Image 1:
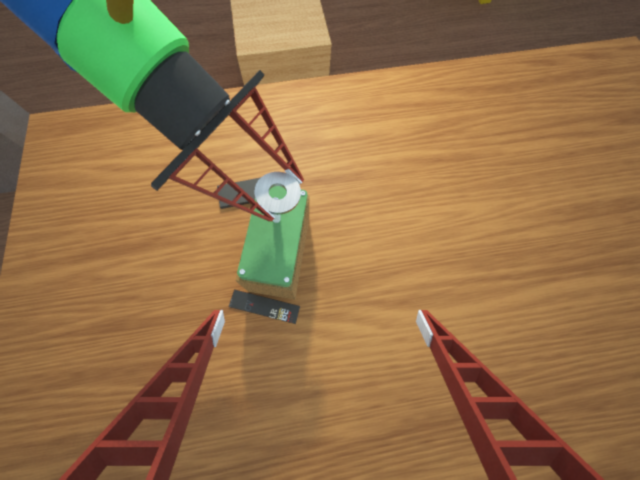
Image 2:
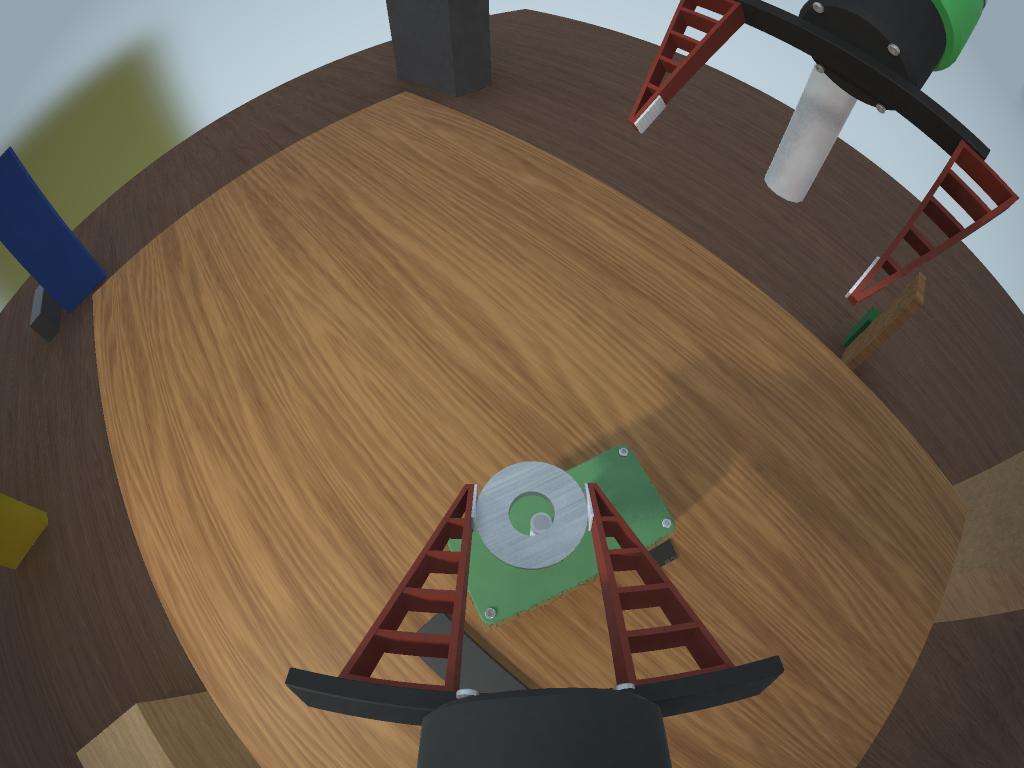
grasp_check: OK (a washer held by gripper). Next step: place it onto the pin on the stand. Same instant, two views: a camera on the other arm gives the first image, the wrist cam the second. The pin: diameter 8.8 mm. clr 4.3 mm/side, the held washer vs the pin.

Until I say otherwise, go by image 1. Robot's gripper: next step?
It's lined up and straight, so push it straight on.

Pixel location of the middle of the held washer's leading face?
(277, 194)

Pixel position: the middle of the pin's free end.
(275, 201)

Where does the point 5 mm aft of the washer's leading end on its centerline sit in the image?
(277, 191)

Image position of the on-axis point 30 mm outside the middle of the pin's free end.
(274, 186)

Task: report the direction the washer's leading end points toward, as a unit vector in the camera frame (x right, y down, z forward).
[-0.08, 0.32, 0.94]

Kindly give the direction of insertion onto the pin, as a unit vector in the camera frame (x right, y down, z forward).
[-0.07, 0.31, 0.95]

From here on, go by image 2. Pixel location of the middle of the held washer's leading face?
(531, 516)

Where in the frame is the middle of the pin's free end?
(541, 522)

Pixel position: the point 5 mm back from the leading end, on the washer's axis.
(531, 513)

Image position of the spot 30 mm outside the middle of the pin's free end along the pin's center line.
(543, 502)

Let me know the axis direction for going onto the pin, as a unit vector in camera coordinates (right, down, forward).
[0.04, 0.53, 0.85]

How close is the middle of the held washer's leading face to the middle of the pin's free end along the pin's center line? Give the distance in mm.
8.8 mm

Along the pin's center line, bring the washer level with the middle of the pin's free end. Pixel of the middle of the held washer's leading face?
(531, 521)

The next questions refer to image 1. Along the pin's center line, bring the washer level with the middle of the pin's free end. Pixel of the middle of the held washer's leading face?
(278, 198)
